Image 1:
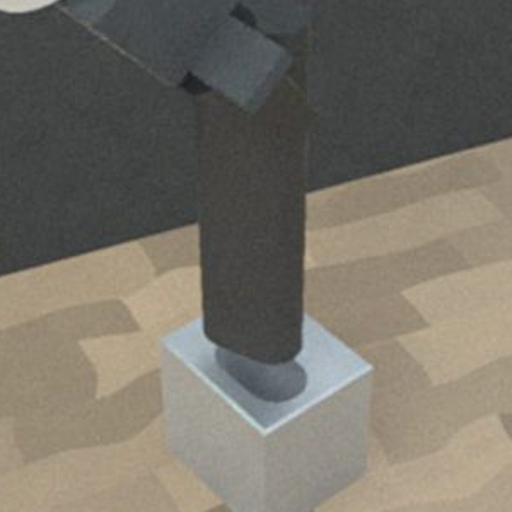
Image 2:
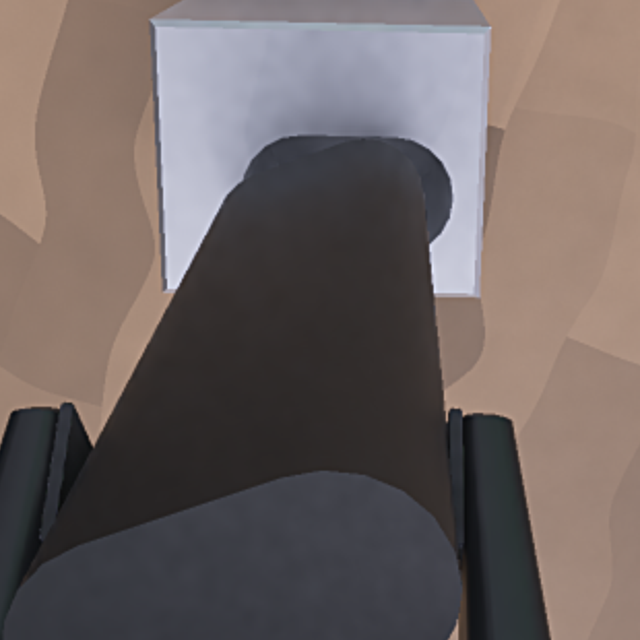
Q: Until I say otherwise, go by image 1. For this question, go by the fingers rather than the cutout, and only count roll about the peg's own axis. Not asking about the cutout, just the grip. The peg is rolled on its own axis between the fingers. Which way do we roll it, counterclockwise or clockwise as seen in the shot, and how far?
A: Clockwise, 21°
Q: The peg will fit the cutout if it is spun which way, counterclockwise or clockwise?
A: clockwise
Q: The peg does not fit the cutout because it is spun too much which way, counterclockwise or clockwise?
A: counterclockwise
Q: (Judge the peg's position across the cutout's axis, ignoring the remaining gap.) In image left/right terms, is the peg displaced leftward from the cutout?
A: Yes
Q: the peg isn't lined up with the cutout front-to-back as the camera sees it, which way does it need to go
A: forward, toward the camera
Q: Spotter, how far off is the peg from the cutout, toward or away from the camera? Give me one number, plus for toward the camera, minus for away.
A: -3.2 mm
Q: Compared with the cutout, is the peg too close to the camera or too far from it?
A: Too far
